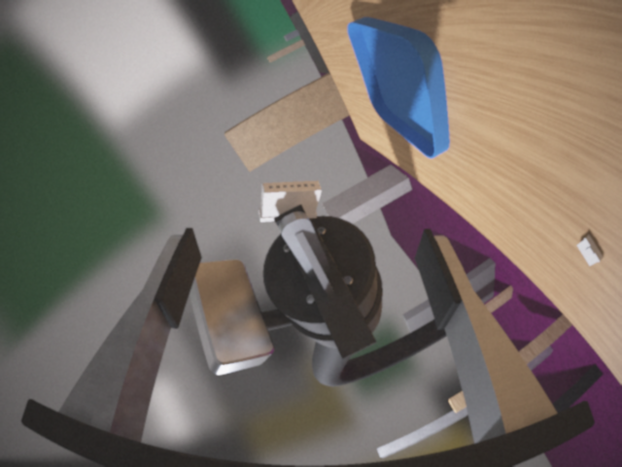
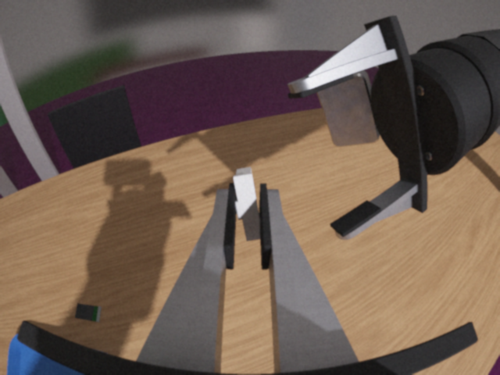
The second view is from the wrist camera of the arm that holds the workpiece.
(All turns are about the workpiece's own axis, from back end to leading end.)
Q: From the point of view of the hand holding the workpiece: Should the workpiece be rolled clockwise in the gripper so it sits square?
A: Yes
